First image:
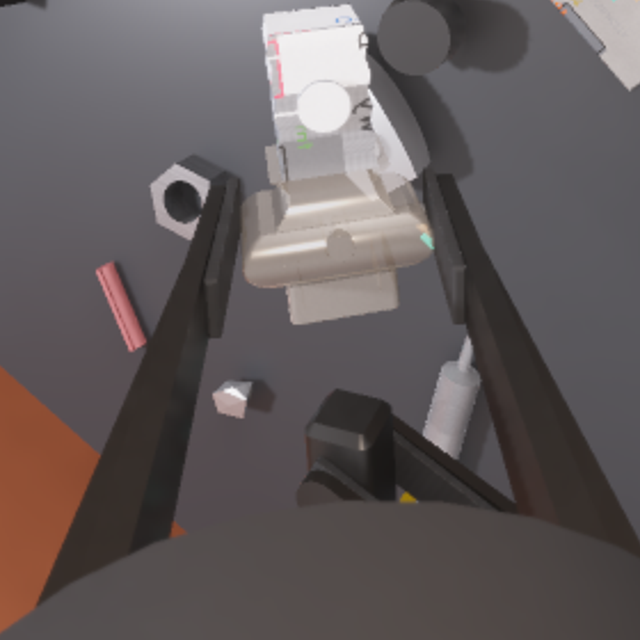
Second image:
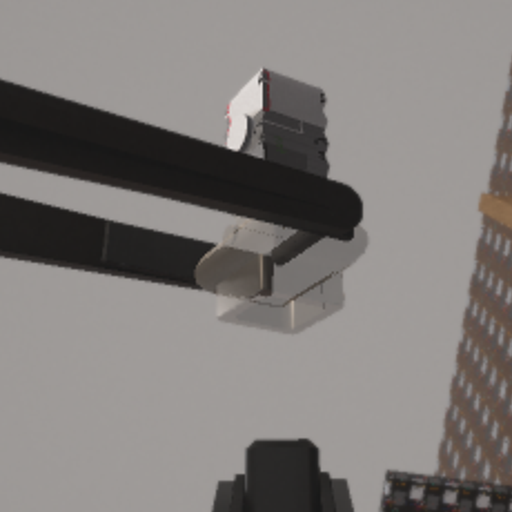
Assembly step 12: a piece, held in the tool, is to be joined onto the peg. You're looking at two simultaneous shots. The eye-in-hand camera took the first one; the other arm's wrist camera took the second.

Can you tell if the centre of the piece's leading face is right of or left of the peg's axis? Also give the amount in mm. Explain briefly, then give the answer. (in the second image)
Leading end at (279, 313), peg at (281, 444)
Gap along the axis ≈ 28.7 mm
Pushed straight on, it lands at (281, 444)
Its miss has a component of 0.4 px left
Scale that way ≈ 4.81 px/mm
Offset = 0.4 / 4.81 = 0.1 mm
=> Left, 0.1 mm
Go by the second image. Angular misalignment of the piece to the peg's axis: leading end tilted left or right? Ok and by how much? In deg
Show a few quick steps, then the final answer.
Leading end at (279, 313)
50 mm back along its center line: (275, 118)
If it were straight, that would be at (276, 114)
The difference has a component of 1.6 px left
At about 4.21 px/mm, that's 1.6 / 4.21 = 0.4 mm
Its rear end leans asin(0.4 / 50) = 0° that way
=> 0°
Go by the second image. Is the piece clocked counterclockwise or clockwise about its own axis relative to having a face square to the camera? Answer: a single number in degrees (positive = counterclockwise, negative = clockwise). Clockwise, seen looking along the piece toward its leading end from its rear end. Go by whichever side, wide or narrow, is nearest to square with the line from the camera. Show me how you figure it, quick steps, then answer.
Across its leading end, its midline runs from (237, 305) to (319, 321)
Square to the camera, that would run from (231, 314) to (327, 312)
So it's rolled about 32° counterclockwise
=> +32
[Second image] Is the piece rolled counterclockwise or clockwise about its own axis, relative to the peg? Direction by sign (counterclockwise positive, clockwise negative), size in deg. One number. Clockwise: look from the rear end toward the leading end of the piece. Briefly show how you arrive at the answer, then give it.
Across its leading end, its midline runs from (237, 305) to (319, 321)
Matched to the peg, that would run from (231, 314) to (327, 312)
So it's rolled about 32° counterclockwise
=> +32
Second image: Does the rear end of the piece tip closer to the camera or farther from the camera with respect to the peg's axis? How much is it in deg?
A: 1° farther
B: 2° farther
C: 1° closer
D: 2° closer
B
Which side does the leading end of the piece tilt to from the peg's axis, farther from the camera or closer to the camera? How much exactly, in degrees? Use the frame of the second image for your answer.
Closer, 2°
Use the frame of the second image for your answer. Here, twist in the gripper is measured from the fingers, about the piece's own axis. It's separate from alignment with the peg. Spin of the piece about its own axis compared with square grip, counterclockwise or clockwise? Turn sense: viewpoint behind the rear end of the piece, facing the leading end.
Counterclockwise
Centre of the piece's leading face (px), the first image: (340, 288)
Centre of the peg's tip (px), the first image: (348, 410)
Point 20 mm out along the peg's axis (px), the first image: (342, 326)
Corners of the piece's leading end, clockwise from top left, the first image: (284, 270), (382, 254), (401, 308), (291, 327)
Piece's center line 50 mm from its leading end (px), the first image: (314, 50)
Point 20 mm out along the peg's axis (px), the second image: (280, 352)
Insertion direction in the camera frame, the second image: [0.02, 0.95, -0.33]
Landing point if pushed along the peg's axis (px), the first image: (348, 411)
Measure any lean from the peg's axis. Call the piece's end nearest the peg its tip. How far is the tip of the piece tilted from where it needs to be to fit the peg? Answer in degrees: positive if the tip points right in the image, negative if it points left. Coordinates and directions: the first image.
+2°
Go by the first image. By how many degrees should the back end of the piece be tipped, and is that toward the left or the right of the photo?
2°, toward the right.
